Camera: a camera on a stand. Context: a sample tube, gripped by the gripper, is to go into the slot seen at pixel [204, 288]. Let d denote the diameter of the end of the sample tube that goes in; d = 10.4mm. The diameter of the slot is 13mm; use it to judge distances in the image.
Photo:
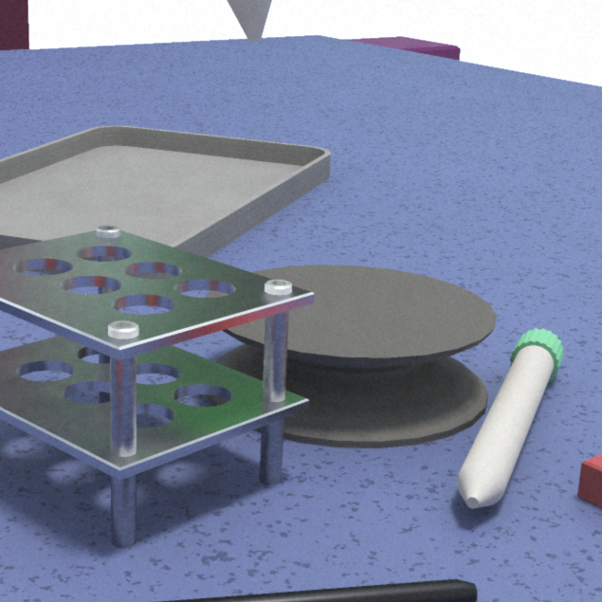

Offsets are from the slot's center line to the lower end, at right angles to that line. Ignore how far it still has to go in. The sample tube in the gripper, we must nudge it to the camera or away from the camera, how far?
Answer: To the camera, 17.2 mm.
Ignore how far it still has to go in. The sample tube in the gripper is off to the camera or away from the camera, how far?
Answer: Away from the camera, 17.2 mm.
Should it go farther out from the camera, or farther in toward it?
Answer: Farther in toward the camera, 17.2 mm.
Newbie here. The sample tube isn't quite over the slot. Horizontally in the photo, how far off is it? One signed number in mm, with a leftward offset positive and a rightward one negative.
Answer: -9.2 mm
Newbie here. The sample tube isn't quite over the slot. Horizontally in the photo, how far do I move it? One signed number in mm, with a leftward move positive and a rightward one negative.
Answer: +9.2 mm
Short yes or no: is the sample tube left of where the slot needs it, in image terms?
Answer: No
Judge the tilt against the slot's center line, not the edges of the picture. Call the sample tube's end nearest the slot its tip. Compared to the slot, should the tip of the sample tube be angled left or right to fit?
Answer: Left.
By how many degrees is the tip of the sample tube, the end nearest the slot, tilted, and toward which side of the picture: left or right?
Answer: 8.4° to the right
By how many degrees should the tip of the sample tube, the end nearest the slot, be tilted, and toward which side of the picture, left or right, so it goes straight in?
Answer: 8.4° to the left
